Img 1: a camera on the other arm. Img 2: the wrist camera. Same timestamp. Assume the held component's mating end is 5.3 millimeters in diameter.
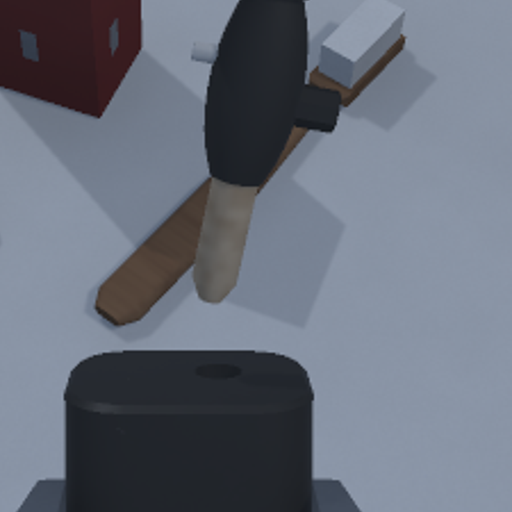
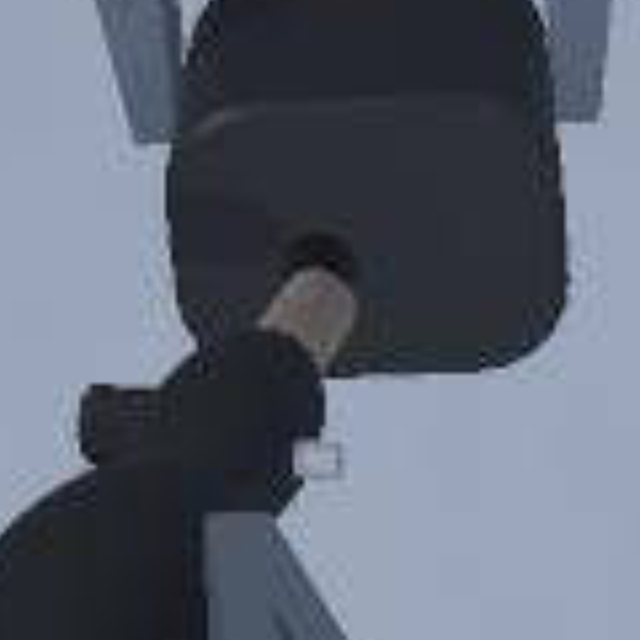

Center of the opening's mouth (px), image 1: (218, 371)
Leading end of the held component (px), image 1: (210, 298)
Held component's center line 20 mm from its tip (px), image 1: (245, 136)
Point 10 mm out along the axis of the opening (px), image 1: (218, 290)
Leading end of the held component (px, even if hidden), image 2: (326, 294)
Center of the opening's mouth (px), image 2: (318, 269)
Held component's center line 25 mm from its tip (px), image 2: (232, 432)
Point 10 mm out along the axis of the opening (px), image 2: (314, 337)
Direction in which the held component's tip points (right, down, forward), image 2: [0.32, -0.17, 0.93]
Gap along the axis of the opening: 9.8 mm
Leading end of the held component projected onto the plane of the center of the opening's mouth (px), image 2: (330, 229)
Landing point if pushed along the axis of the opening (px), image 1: (209, 379)

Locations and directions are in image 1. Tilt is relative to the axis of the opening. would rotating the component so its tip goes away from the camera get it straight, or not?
no

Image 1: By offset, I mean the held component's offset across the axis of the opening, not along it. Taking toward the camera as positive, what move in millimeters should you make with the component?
-3.2 mm

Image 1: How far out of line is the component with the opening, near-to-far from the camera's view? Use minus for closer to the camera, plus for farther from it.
-3.2 mm

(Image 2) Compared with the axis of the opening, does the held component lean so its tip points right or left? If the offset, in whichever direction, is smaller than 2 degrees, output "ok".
Right

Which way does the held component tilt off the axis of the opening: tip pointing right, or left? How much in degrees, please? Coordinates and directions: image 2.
12 degrees right

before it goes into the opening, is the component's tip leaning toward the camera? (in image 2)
no
